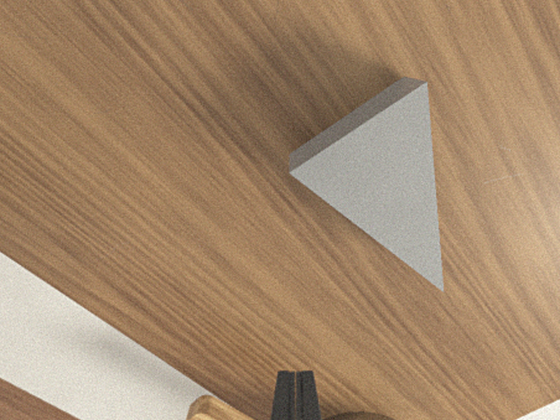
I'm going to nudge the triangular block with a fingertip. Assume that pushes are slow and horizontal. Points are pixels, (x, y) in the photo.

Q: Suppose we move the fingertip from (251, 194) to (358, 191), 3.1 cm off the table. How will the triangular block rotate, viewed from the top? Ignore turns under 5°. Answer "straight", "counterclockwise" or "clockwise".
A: clockwise
